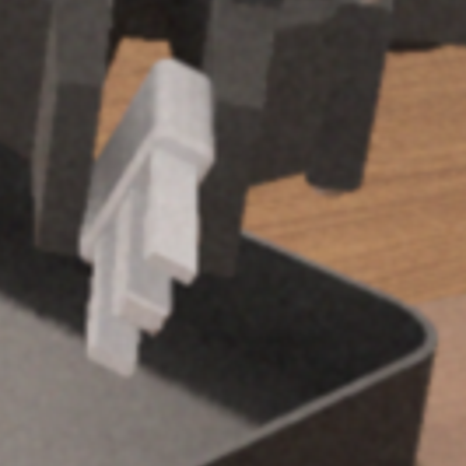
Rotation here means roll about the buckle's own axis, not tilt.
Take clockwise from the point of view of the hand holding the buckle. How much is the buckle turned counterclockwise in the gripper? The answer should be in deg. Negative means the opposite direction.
21
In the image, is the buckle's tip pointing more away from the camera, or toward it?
toward
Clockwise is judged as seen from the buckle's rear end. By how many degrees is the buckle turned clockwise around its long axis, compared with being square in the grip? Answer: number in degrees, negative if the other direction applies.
-21
